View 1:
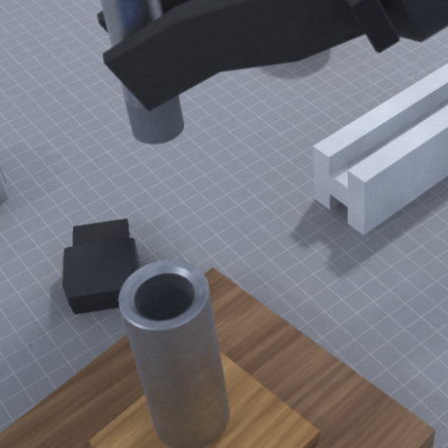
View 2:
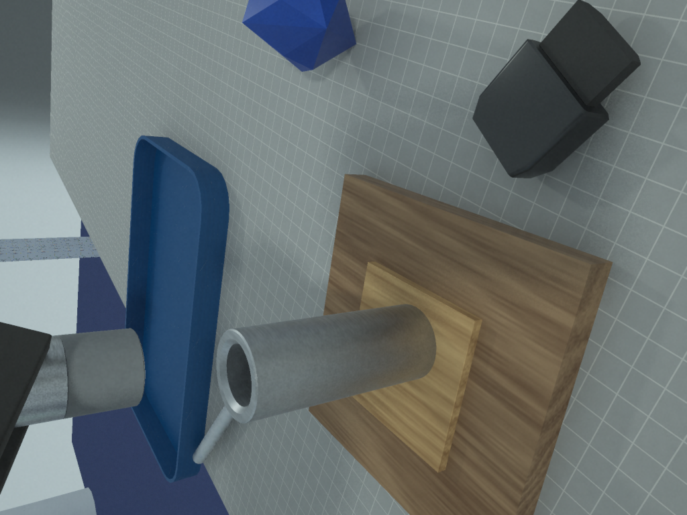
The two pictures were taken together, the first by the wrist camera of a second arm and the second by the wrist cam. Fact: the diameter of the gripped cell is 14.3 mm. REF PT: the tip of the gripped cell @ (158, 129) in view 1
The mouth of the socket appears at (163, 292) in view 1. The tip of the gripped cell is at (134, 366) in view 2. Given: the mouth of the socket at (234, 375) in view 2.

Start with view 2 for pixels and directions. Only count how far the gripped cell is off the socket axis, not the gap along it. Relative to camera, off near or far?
Near
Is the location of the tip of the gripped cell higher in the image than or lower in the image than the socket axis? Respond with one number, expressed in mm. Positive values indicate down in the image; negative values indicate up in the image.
-6
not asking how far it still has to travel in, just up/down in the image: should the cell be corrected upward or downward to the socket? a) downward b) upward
a
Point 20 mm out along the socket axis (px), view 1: (152, 243)
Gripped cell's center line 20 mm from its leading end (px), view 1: (145, 68)
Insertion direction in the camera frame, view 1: [0.02, 0.73, 0.68]
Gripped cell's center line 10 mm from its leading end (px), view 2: (75, 374)
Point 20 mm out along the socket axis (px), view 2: (158, 391)
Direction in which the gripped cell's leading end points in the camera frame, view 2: [0.79, -0.02, 0.61]
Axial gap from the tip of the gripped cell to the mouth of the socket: 33 mm
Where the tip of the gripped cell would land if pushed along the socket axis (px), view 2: (286, 341)
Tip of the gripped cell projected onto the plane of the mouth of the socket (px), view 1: (175, 212)
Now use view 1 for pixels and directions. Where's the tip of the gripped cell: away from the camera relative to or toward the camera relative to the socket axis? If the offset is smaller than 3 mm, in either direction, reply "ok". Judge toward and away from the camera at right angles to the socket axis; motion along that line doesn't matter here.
Away
